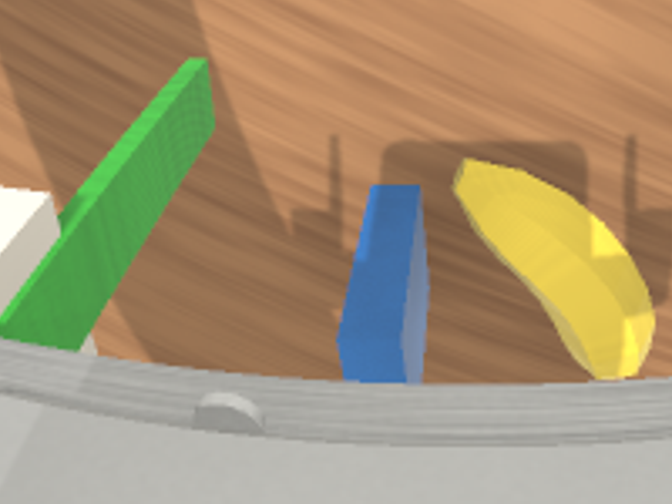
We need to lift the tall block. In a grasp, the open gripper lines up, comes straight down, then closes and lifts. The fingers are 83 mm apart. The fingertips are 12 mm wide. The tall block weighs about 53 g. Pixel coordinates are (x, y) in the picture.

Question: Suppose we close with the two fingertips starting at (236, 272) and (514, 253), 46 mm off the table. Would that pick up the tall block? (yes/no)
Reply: yes
